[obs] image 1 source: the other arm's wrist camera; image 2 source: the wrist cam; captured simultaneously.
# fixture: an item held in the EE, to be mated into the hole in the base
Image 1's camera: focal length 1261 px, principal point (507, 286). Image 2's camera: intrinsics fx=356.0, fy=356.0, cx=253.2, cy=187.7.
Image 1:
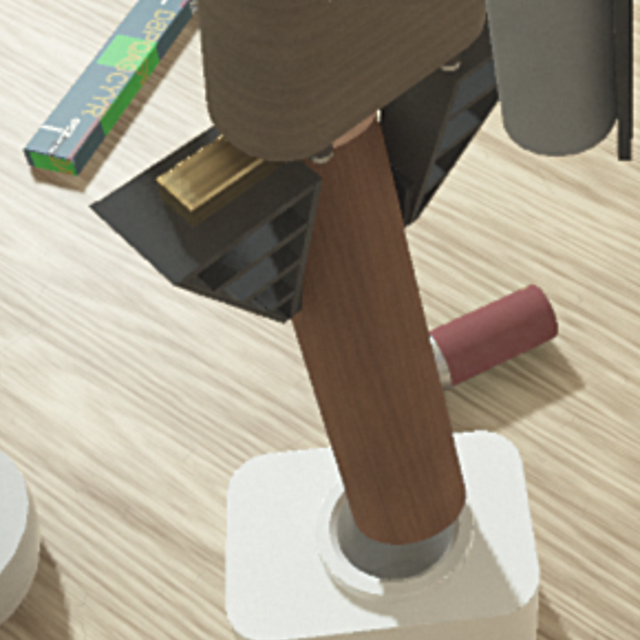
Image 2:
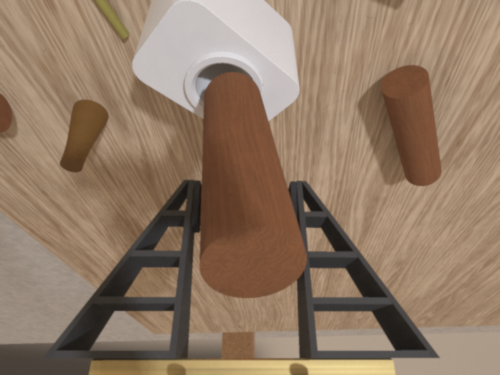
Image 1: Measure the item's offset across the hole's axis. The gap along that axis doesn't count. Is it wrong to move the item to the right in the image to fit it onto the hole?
Yes
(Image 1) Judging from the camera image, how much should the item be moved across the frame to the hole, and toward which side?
4.6 mm toward the left
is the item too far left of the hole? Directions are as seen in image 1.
no
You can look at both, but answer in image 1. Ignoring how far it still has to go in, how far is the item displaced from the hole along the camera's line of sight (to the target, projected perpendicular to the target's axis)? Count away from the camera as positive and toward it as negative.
+2.2 mm
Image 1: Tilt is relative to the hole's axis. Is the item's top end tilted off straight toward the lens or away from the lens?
Away from the lens, 16 degrees.
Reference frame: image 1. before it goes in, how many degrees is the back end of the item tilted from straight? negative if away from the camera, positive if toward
-16°
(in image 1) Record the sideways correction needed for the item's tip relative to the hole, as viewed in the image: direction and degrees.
Left, 7°
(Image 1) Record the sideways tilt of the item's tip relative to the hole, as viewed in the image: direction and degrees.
Right, 7°
